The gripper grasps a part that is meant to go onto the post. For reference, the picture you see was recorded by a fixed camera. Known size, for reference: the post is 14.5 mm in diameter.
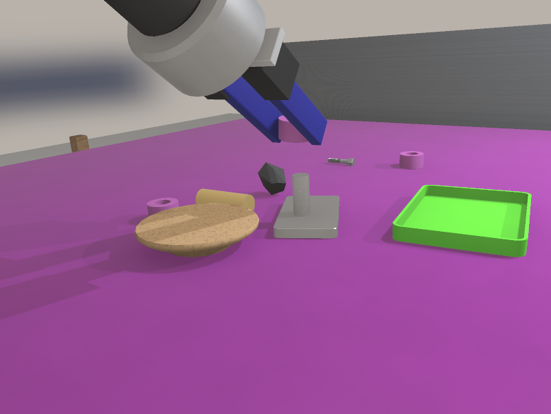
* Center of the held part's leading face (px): (295, 138)
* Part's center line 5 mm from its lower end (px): (296, 132)
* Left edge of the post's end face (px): (292, 175)
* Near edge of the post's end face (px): (300, 176)
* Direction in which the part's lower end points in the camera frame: [0.01, 0.91, 0.40]
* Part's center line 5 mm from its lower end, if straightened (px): (295, 131)
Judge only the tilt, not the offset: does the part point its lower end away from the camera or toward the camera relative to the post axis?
Away
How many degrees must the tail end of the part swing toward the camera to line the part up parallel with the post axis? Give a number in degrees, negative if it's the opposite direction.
-6
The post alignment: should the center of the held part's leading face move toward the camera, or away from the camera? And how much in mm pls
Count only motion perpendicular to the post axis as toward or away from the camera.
Can't tell exactly from this view: somewhere between 3 mm toward and 12 mm away. A closer look or another angle would help.
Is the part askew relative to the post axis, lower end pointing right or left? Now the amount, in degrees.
Left, 3°
